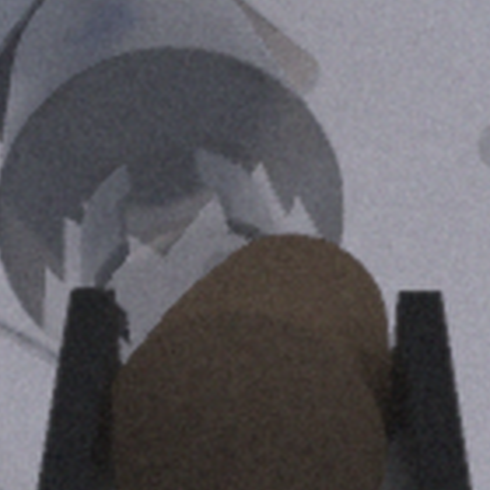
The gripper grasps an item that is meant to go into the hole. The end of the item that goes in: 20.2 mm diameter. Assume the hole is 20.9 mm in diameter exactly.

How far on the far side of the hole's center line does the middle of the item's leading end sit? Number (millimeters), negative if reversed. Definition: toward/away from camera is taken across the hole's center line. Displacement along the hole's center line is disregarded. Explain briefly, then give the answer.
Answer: Leading end at [294, 322], hole at [198, 322]
Gap along the axis ≈ 22.3 mm
Pushed straight in, it lands at [262, 244]
Its miss has a component of 54.7 px to the near side
Scale that way ≈ 8.96 px/mm
Offset = 54.7 / 8.96 = 6.1 mm
Answer: -6.1
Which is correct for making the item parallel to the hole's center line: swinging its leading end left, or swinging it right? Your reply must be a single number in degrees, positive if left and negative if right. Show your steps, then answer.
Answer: Leading end at [294, 322]
20 mm back along its center line: [256, 414]
If it were straight, that would be at [333, 416]
The difference has a component of 72.4 px left
At about 12.94 px/mm, that's 72.4 / 12.94 = 5.6 mm
Its back end leans asin(5.6 / 20) = 16° that way, so its leading end points right
Answer: 16
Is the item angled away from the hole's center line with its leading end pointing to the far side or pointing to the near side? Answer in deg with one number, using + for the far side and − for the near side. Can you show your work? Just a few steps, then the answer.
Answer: Leading end at [294, 322]
20 mm back along its center line: [256, 414]
If it were straight, that would be at [333, 416]
The difference has a component of 20.9 px to the near side
At about 11.67 px/mm, that's 20.9 / 11.67 = 1.8 mm
Its back end leans asin(1.8 / 20) = 5° that way, so its leading end points to the far side
Answer: 5
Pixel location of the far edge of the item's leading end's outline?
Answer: [318, 407]
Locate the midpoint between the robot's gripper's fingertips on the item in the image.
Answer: [255, 394]
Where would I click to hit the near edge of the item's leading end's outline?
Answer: [269, 235]
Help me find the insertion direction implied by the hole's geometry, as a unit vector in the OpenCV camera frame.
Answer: [-0.14, -0.31, 0.94]
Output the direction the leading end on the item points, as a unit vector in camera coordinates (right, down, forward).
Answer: [0.15, -0.30, 0.94]
